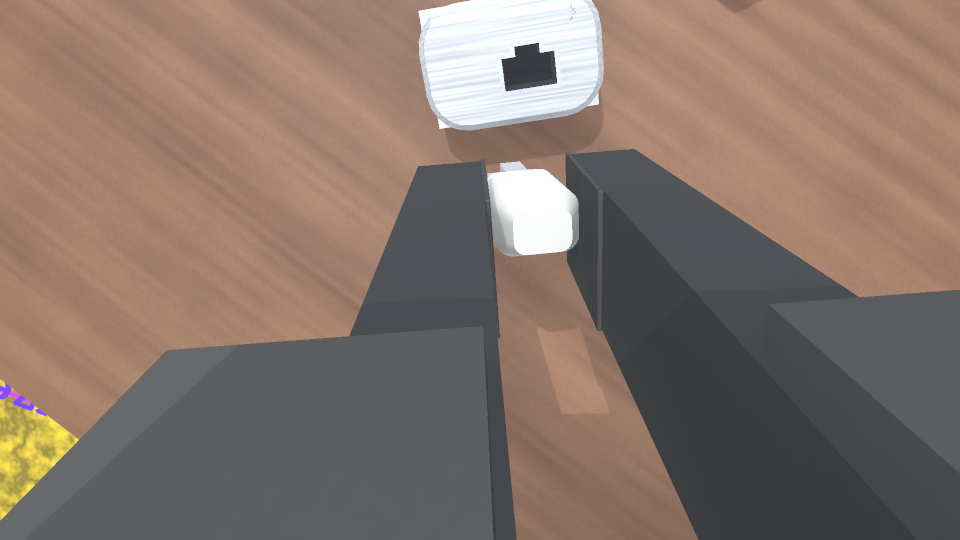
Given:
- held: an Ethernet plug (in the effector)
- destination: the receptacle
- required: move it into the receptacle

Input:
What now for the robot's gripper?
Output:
Swing the Ethernet plug's back end 7 degrees left and 4 degrees down in the image, pivoting on its tip. Turn it 4 degrees counterclockwise, as seen from its back end. Move the Ethernet plug 3.8 mm right and 26.7 mm up in the image. Then guide it straight in.
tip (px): [510, 184]
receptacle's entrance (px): [529, 71]
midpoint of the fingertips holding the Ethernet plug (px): [527, 212]
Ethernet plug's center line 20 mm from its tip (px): [522, 201]
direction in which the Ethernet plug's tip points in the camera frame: [-0.07, -0.33, 0.94]
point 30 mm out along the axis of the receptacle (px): [535, 80]
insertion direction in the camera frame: [0.05, -0.39, 0.92]

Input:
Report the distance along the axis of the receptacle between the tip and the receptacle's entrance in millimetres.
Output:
Unclear when looking along the axis: probably 0 to 13 mm. A look from the side would help.
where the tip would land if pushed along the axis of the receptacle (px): [510, 183]
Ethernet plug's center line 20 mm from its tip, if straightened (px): [511, 206]
